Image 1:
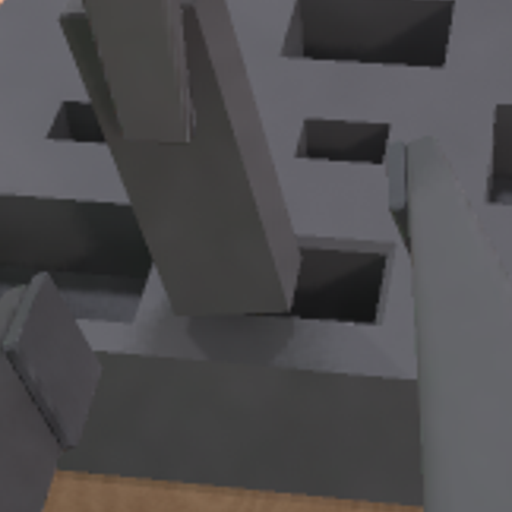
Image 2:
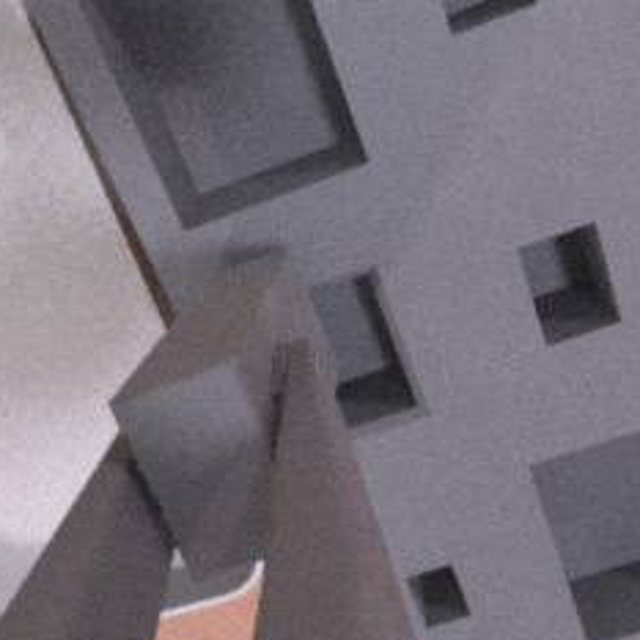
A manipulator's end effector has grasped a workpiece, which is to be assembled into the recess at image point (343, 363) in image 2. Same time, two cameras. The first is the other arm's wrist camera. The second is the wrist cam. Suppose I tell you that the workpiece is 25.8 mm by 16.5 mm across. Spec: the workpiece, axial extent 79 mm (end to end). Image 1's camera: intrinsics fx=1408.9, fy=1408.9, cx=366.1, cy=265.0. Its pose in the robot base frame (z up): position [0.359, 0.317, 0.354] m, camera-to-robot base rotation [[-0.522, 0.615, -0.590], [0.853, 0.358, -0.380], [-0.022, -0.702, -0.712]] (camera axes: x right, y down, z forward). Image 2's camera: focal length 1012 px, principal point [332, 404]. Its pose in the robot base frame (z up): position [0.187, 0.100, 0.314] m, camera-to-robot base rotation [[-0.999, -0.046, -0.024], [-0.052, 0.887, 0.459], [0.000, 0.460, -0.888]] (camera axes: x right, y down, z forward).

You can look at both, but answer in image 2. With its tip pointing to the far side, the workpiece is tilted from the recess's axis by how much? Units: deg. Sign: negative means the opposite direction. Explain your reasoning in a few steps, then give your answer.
Tip at [275, 322]
50 mm back along its center line: [242, 402]
If it were straight, that would be at [258, 450]
The difference has a component of 45.1 px to the near side
At about 5.85 px/mm, that's 45.1 / 5.85 = 7.7 mm
Its tail end leans asin(7.7 / 50) = 9° that way, so its tip points to the far side
Answer: 9

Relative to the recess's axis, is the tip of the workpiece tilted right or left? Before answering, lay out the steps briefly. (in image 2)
Tip at [275, 322]
50 mm back along its center line: [242, 402]
If it were straight, that would be at [258, 450]
The difference has a component of 17.4 px left
At about 6.69 px/mm, that's 17.4 / 6.69 = 2.6 mm
Its tail end leans asin(2.6 / 50) = 3° that way, so its tip points right
Answer: right

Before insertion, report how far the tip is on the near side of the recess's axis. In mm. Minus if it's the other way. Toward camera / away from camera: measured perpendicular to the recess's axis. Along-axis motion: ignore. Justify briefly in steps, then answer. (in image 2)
Image 2: tip at [275, 322], recess at [343, 363]
Image 1: tip at [239, 289], recess at [311, 276]
Let g be the gap along the axis, d the offset away from image 2's camera, and s the offset to the right in image 2
s ≈ -13.9 mm
In image 2 it looks -8.3 mm out along the axis: 0.42 g + 0.9 d + 0.07 s = -8.3
In image 1 it looks -1.6 mm out along the axis: 0.7 g - 0.42 d + 0.58 s = -1.6
Solving: g = 3.4 mm, d = -9.7 mm
Answer: 9.7
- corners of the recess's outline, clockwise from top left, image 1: [252, 237], [387, 248], [374, 318], [233, 306]
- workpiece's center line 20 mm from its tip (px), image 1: [216, 222]
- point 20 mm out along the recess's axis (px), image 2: [344, 409]
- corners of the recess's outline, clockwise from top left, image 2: [263, 313], [368, 276], [419, 410], [320, 443]
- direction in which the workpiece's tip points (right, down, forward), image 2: [0.04, -0.31, 0.95]
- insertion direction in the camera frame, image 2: [0.00, -0.46, 0.89]
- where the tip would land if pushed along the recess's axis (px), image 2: [276, 315]
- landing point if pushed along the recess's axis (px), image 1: [241, 299]
